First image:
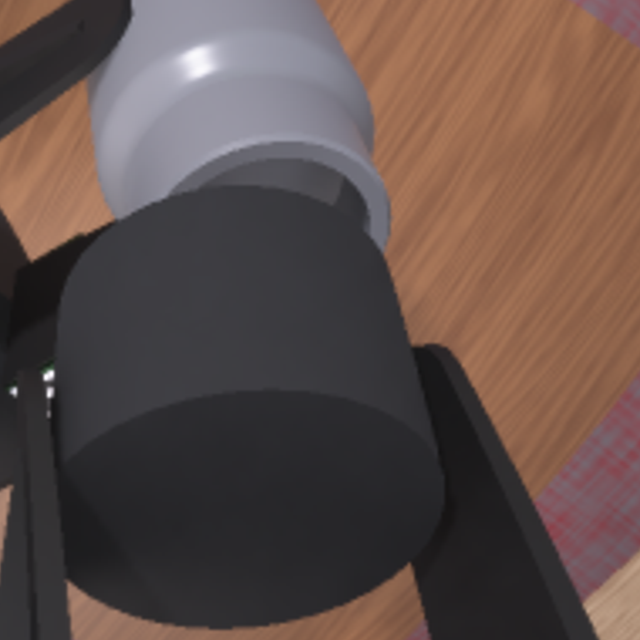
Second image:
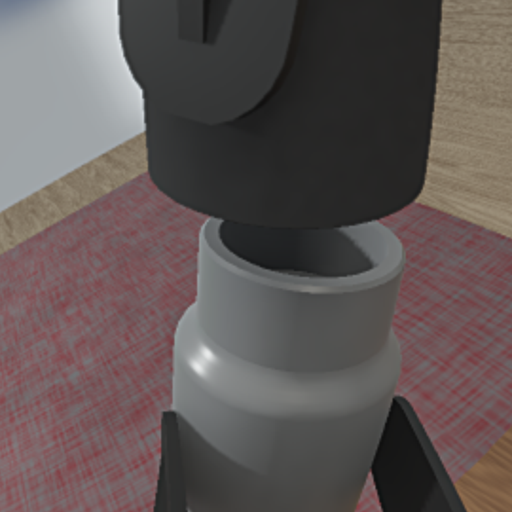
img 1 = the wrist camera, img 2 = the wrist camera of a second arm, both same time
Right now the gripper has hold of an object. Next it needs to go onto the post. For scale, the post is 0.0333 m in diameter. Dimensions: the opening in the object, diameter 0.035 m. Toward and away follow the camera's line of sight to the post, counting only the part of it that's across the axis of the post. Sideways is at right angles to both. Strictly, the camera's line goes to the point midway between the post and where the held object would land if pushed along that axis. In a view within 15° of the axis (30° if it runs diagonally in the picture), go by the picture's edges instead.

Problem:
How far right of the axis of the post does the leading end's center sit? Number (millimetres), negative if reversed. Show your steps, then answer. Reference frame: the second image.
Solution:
Leading end at (286, 163), post at (303, 235)
Gap along the axis ≈ 13.7 mm
Pushed straight on, it lands at (278, 251)
Its miss has a component of 23.4 px left
Scale that way ≈ 6.47 px/mm
Offset = 23.4 / 6.47 = 3.6 mm
Final answer: -3.6
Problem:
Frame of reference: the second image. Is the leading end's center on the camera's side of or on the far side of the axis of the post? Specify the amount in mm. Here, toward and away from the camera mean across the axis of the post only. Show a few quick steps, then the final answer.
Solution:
The second image: leading end at (286, 163), post at (303, 235)
The first image: leading end at (227, 321), post at (267, 247)
Let g be the gap along the axis, d the offset away from the second image's camera, and s the offset to the right in the second image
s ≈ -3.6 mm
In the second image it looks 9.8 mm out along the axis: 0.91 g + 0.41 d + 0.01 s = 9.8
In the first image it looks -6.8 mm across the axis (right is positive): 1.0 d + 0.06 s = -6.8
Solving: g = 13.8 mm, d = -6.6 mm
Final answer: camera's side, 6.6 mm
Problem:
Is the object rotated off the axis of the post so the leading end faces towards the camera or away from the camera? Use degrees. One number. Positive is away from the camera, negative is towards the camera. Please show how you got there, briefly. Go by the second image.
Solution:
Leading end at (286, 163)
10 mm back along its center line: (288, 94)
If it were straight, that would be at (292, 93)
The difference has a component of 1.2 px towards the camera
At about 1.42 px/mm, that's 1.2 / 1.42 = 0.8 mm
Its rear end leans asin(0.8 / 10) = 5° that way, so its leading end points away from the camera
Final answer: 5
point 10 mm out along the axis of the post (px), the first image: (283, 300)
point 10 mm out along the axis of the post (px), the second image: (310, 176)
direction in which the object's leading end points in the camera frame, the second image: [0.08, 0.86, 0.50]
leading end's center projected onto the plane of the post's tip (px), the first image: (209, 245)
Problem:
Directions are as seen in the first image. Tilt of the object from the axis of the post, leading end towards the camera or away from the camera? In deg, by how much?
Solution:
away, 2°
